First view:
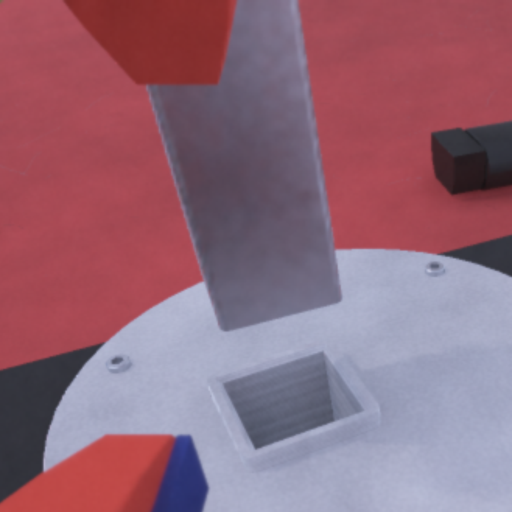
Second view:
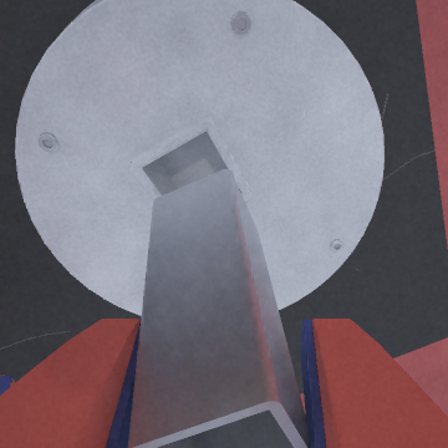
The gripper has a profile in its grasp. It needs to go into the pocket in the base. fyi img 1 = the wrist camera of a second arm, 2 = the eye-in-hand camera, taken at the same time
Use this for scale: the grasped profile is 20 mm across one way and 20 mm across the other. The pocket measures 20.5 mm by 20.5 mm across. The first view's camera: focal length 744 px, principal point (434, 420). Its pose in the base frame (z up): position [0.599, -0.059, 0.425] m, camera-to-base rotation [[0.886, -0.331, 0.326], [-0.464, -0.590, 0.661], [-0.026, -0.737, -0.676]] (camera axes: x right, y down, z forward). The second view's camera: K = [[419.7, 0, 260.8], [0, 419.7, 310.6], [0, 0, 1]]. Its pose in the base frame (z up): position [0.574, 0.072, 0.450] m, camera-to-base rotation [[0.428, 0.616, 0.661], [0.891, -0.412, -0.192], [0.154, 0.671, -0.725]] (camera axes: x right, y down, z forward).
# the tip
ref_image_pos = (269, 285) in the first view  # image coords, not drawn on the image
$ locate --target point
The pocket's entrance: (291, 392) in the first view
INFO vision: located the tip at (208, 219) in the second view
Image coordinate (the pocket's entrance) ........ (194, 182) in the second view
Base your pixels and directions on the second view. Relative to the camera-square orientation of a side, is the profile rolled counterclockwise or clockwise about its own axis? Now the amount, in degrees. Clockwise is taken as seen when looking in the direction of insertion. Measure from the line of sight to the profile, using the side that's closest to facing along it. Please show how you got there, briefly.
Across its tip, its midline runs from (171, 234) to (245, 203)
Square to the camera, that would run from (166, 222) to (248, 216)
So it's rolled about 20° counterclockwise
So: Counterclockwise, 20°

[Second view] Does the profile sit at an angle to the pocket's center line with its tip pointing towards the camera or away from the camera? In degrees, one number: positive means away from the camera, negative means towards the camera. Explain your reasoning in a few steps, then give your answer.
Tip at (208, 219)
50 mm back along its center line: (223, 377)
If it were straight, that would be at (227, 379)
The difference has a component of 2.8 px towards the camera
At about 3.95 px/mm, that's 2.8 / 3.95 = 0.7 mm
Its tail end leans asin(0.7 / 50) = 1° that way, so its tip points away from the camera
So: +1

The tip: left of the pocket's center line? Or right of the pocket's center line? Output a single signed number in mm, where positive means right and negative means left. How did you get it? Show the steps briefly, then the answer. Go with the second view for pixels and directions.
Tip at (208, 219), pocket at (194, 182)
Gap along the axis ≈ 21.3 mm
Pushed straight in, it lands at (203, 180)
Its miss has a component of 9.6 px right
Scale that way ≈ 3.57 px/mm
Offset = 9.6 / 3.57 = 2.7 mm
So: +2.7

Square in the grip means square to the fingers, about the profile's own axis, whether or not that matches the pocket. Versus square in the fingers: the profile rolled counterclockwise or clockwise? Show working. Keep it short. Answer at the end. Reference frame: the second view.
Across its tip, its midline runs from (171, 234) to (245, 203)
Square in the fingers, that would run from (166, 222) to (248, 216)
So it's rolled about 20° counterclockwise
So: Counterclockwise

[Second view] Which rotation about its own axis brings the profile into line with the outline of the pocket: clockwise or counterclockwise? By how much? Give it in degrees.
Counterclockwise, 5°

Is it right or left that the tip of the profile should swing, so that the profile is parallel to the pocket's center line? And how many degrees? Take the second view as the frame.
Left, 1°

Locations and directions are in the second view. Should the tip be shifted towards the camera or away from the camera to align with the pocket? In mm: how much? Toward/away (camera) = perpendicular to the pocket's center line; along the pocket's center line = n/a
Away, 0.5 mm
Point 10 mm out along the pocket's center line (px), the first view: (282, 349)
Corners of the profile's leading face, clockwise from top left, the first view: (200, 270), (311, 244), (344, 301), (221, 333)
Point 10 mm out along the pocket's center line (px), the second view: (195, 199)
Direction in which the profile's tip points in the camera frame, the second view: [-0.14, -0.66, 0.74]
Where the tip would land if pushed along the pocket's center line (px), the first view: (290, 383)

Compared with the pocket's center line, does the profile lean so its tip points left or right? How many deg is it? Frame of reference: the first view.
Right, 1°

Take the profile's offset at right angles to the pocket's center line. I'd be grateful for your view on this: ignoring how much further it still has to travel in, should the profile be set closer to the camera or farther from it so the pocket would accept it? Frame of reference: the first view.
closer

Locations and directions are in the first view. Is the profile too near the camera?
No
